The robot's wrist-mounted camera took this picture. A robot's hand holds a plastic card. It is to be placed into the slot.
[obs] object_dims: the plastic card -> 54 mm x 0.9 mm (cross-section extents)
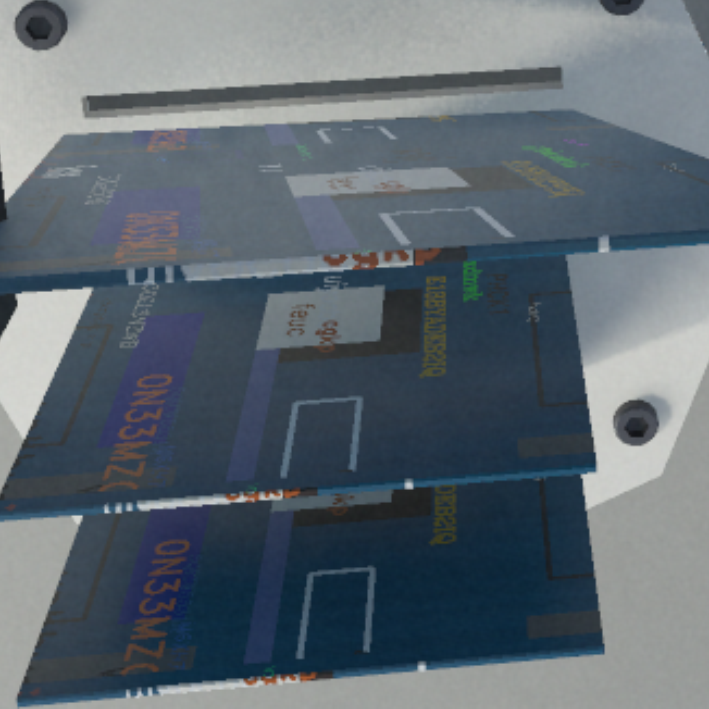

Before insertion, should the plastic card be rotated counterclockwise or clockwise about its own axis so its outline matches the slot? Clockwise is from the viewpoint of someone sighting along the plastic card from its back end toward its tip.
counterclockwise
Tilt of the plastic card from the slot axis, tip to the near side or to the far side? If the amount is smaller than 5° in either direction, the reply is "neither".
far side
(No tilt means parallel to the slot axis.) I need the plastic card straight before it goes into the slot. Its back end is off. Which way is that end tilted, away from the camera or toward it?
Toward the camera.
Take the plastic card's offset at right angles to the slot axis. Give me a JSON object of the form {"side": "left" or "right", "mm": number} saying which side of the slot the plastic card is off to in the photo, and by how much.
{"side": "right", "mm": 0.9}
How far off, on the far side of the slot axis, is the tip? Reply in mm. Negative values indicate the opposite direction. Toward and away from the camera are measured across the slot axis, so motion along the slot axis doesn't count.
-2.4
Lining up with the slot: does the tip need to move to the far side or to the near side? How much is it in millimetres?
far side, 2.4 mm
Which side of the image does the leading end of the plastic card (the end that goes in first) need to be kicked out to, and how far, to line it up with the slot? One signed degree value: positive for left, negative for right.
-5°
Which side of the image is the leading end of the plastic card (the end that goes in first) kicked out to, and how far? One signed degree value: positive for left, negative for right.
5°
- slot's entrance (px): (325, 92)
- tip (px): (326, 125)
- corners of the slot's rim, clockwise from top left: (81, 96), (562, 66), (563, 88), (83, 119)
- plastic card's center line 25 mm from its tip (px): (346, 148)
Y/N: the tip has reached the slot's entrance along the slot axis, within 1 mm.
no
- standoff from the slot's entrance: 16.0 mm
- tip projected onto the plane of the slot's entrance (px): (337, 75)
